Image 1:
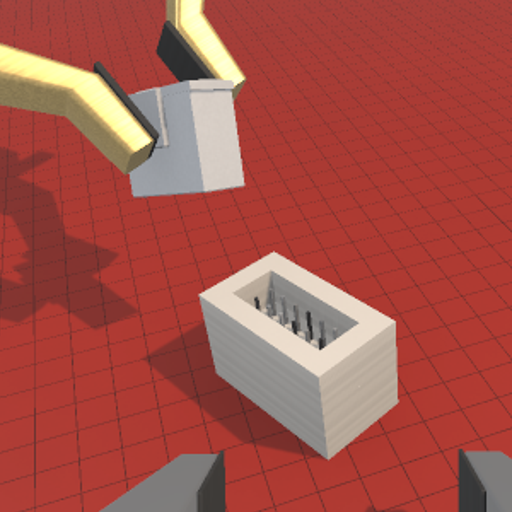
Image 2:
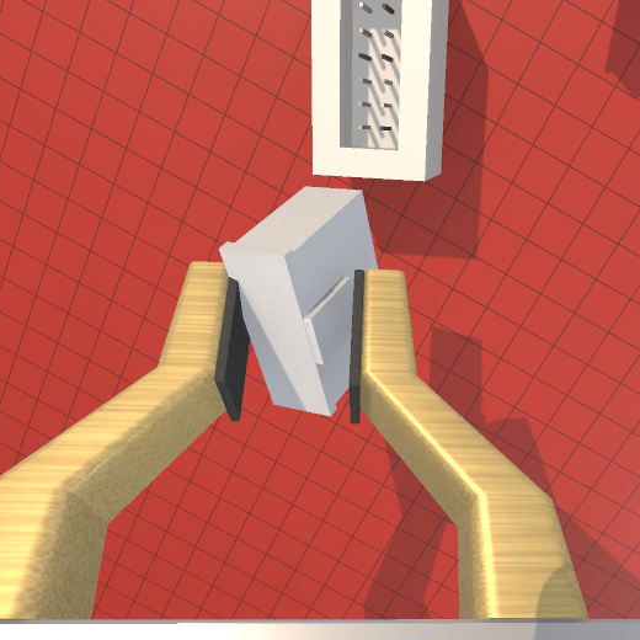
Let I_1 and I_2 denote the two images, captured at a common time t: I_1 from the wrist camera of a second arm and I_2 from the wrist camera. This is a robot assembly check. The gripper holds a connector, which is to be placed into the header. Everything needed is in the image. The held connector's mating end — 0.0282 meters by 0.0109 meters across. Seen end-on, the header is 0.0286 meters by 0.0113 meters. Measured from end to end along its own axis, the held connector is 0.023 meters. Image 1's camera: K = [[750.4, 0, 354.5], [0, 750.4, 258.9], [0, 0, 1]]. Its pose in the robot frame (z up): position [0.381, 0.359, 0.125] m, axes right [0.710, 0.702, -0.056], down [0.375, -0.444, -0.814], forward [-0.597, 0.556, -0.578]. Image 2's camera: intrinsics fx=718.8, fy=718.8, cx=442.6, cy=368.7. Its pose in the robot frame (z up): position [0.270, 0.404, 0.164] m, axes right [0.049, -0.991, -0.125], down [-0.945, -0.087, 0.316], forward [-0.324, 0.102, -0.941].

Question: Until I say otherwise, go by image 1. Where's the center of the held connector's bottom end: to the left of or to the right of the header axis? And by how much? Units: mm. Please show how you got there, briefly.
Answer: Leading end at [187, 192], header at [293, 307]
Gap along the axis ≈ 16.9 mm
Pushed straight in, it lands at [200, 252]
Its miss has a component of 82.4 px to the left
Scale that way ≈ 4.43 px/mm
Offset = 82.4 / 4.43 = 18.6 mm
Final answer: 18.6 mm left

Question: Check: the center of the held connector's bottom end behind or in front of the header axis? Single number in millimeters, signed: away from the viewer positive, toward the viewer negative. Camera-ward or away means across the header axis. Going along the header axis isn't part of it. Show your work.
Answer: Image 1: leading end at [187, 192], header at [293, 307]
Image 2: leading end at [351, 262], header at [369, 67]
Let g be the gap along the axis, d the offset away from image 1's camera, and s the offset to the right in image 1
s ≈ -18.6 mm
In image 1 it looks 29.3 mm out along the axis: 0.78 g + 0.62 d + 0.05 s = 29.3
In image 2 it looks 31.4 mm across the axis (down is positive): 0.96 d - 0.29 s = 31.4
Solving: g = 17.2 mm, d = 27.1 mm
Final answer: 27.1

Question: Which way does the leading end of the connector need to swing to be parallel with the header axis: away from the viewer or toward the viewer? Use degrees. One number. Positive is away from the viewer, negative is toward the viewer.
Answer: 27

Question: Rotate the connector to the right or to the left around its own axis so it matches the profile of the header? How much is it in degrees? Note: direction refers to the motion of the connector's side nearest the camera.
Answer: 5° left

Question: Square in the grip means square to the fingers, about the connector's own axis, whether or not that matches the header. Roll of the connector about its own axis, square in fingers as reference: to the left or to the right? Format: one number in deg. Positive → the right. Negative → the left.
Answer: 13

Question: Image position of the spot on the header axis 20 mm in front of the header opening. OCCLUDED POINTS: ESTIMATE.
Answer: [283, 229]

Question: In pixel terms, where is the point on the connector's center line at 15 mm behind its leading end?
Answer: [177, 125]

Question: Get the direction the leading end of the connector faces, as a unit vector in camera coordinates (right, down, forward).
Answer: [0.12, 0.98, 0.15]

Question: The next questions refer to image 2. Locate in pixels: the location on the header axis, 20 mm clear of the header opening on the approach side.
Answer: [341, 57]

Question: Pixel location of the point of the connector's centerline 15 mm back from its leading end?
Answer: [306, 308]

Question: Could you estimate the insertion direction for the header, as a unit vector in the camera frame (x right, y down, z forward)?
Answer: [0.12, -0.32, 0.94]

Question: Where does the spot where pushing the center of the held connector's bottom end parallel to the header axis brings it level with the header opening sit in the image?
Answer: [372, 247]
